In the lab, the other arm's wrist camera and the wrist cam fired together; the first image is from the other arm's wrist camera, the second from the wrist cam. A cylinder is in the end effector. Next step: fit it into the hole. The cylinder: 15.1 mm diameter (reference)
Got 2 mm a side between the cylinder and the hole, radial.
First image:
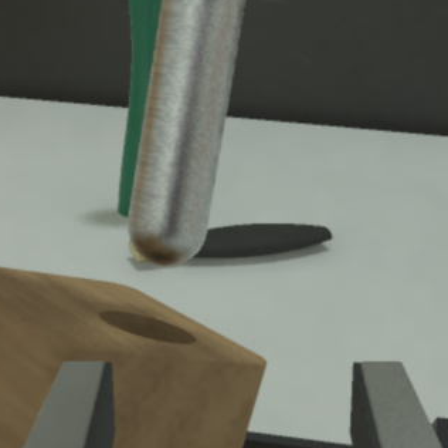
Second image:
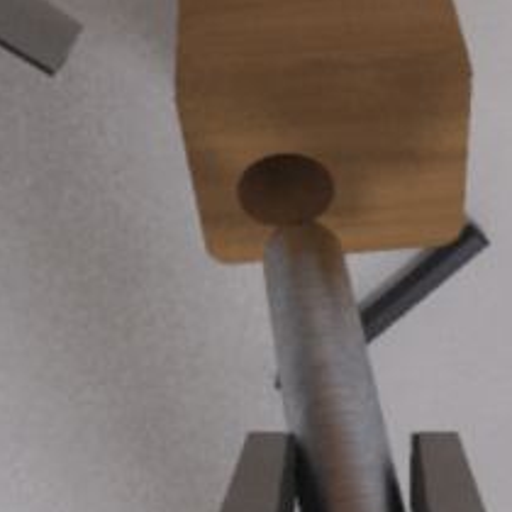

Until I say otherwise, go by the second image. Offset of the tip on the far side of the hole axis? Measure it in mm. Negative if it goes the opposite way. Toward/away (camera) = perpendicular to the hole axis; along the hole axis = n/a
0.5
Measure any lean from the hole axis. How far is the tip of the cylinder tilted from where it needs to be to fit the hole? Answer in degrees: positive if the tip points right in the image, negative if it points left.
-4°
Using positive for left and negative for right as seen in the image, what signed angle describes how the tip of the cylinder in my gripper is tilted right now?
4°
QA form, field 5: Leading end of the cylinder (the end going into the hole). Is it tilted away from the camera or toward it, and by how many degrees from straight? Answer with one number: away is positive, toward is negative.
5°
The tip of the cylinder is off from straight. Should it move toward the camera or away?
toward
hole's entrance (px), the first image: (147, 326)
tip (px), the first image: (161, 264)
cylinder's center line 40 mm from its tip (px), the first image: (195, 52)
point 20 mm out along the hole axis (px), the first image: (175, 225)
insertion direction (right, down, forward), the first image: [-0.27, 0.95, 0.13]
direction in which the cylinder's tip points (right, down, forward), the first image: [-0.17, 0.98, 0.12]
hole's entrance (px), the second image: (286, 191)
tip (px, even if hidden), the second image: (298, 235)
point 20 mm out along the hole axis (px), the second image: (290, 265)
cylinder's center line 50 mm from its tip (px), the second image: (338, 440)
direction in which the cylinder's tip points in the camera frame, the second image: [-0.16, -0.70, 0.70]
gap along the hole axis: 11.9 mm
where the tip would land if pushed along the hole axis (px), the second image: (295, 193)
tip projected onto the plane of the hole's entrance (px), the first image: (144, 324)
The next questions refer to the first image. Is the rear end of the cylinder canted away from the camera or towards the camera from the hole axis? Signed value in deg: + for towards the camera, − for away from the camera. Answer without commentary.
-1
